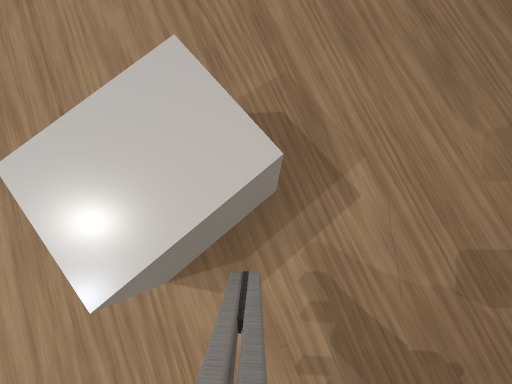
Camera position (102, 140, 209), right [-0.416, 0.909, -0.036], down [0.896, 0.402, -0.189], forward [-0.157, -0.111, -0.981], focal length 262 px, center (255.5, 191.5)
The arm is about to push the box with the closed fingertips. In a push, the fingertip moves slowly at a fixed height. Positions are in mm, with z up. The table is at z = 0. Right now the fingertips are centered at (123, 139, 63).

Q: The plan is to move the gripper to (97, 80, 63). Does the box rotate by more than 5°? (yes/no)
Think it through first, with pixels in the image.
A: The push goes from (245, 278) to (172, 189).
In the image, it goes mostly up.
The center of mass is at (169, 181). Projected to the push's height, it's at (158, 174).
The push's line passes through the center of mass.
Pushing up, through the center of mass, slides it with almost no turn.
Answer: no

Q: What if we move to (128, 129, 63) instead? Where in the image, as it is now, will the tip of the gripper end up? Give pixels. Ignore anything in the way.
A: (226, 279)

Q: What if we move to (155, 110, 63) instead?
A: (171, 311)

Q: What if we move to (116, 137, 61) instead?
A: (249, 264)

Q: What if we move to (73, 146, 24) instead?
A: (288, 208)

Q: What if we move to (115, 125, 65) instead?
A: (229, 253)

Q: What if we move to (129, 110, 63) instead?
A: (194, 265)

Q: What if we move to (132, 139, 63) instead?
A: (238, 294)

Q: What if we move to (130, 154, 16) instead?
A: (266, 287)
